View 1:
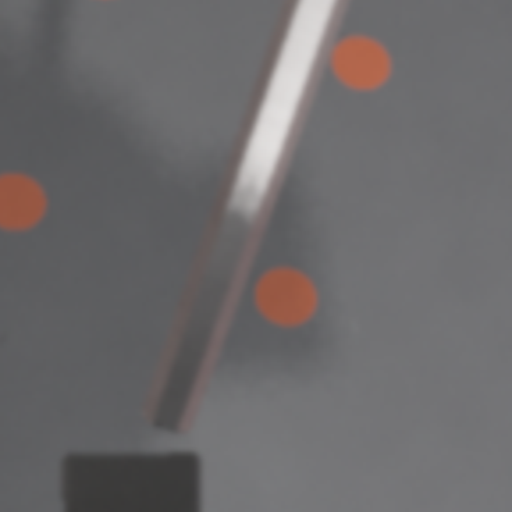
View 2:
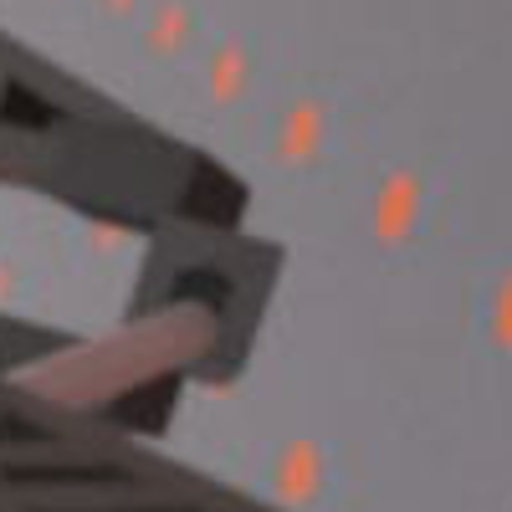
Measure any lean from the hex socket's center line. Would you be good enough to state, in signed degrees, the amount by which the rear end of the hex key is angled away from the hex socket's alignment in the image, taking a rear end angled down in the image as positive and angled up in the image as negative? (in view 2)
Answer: +13°
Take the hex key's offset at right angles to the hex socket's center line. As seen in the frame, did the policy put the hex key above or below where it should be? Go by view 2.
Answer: Below
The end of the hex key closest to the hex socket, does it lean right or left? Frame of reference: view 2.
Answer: It leans right.
